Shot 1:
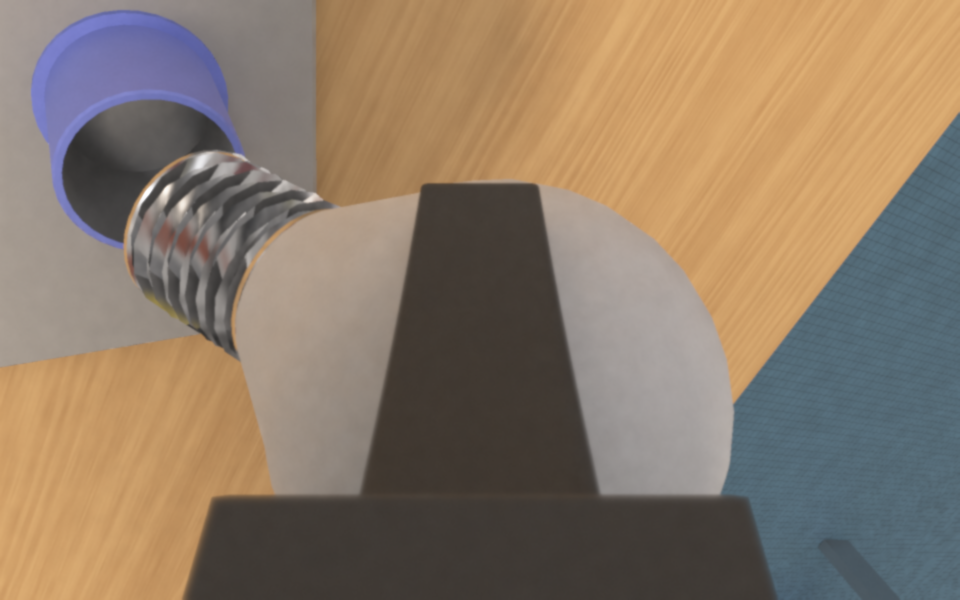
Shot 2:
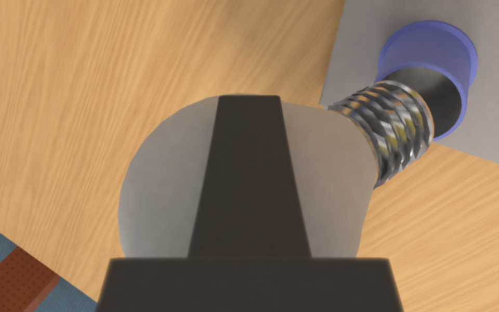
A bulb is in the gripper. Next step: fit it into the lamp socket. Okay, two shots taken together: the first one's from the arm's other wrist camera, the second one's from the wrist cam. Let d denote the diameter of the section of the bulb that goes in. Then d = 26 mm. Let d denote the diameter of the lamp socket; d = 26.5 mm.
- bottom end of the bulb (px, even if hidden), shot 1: (196, 227)
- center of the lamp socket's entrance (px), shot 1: (153, 176)
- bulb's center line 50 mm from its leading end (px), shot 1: (445, 377)
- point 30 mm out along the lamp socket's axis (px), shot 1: (182, 285)
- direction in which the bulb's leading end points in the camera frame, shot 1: [-0.77, -0.41, 0.49]
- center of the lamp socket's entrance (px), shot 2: (415, 105)
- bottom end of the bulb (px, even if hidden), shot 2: (396, 120)
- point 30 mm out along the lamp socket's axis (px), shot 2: (400, 162)
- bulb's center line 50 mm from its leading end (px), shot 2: (267, 196)
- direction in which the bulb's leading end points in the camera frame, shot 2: [0.77, -0.40, 0.49]
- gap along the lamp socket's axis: 13.8 mm
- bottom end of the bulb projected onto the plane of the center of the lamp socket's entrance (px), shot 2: (403, 97)
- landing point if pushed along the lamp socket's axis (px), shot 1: (182, 182)
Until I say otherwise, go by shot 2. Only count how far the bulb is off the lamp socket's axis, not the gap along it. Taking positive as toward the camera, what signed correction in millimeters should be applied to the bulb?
-2.0 mm
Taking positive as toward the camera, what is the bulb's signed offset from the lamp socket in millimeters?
+2.0 mm
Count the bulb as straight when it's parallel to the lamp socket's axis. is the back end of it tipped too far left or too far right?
left
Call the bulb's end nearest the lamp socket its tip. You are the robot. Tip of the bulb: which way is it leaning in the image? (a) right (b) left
a
